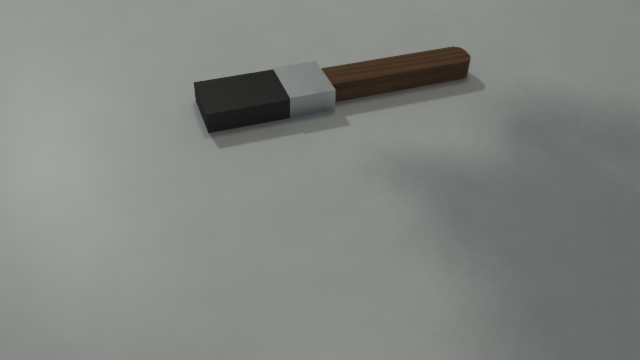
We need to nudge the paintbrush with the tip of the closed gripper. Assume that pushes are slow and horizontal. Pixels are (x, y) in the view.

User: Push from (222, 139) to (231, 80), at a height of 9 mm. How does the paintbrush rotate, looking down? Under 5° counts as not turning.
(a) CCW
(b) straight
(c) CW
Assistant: c
